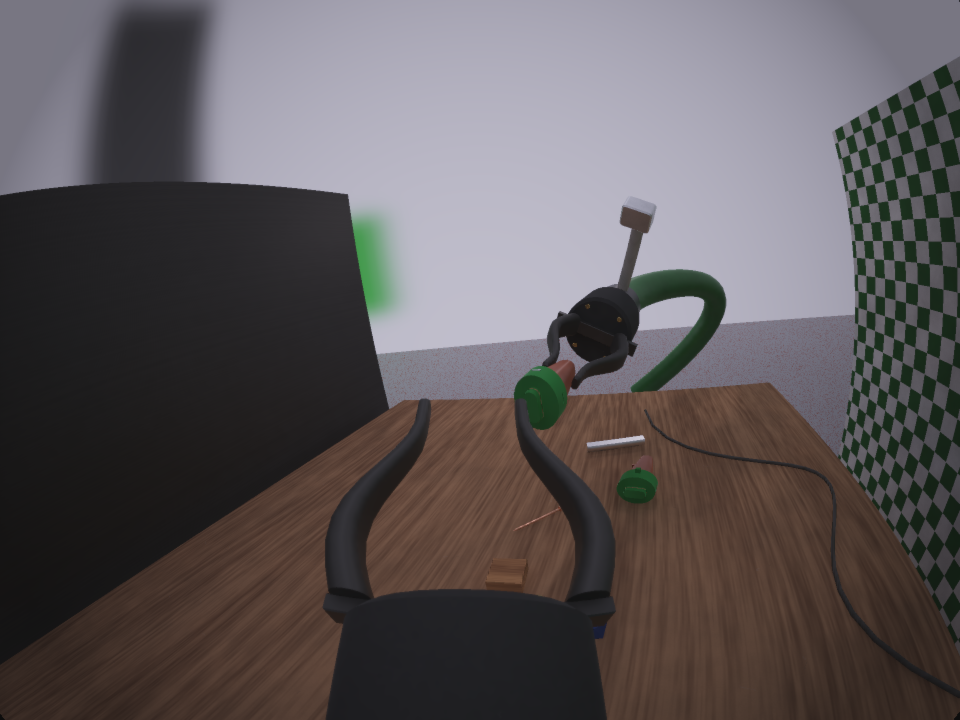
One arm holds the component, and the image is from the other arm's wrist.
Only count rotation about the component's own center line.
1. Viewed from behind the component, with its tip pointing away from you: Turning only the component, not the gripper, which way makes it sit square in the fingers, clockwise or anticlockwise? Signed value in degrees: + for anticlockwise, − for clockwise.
27
